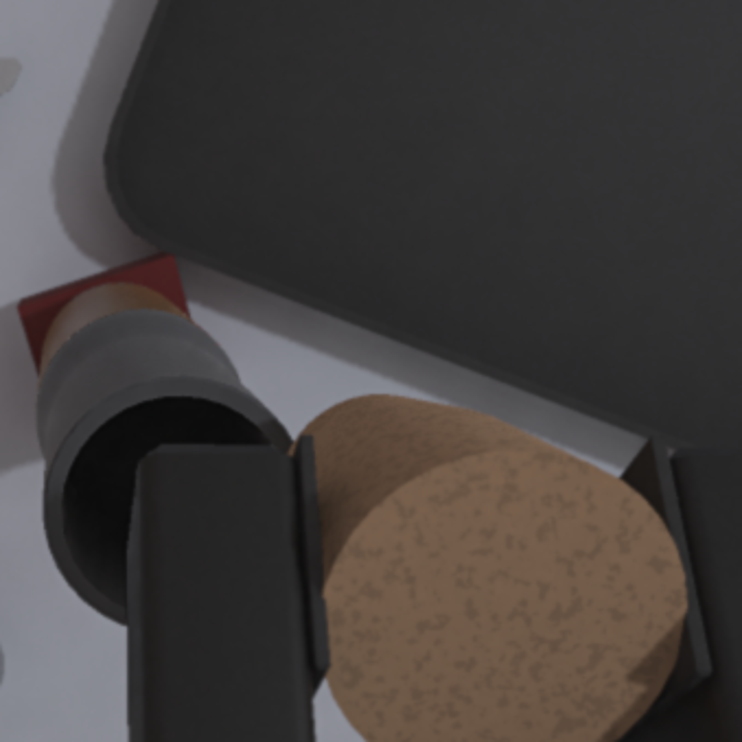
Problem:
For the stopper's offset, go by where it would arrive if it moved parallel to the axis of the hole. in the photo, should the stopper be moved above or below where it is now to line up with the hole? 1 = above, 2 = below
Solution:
2

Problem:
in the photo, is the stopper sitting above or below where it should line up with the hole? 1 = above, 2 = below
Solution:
1

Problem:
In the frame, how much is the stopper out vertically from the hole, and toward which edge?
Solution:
4.0 mm, toward the top edge

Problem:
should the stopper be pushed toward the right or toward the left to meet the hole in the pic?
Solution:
toward the left

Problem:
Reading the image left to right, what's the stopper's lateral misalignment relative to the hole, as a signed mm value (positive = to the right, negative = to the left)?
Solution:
+19.8 mm
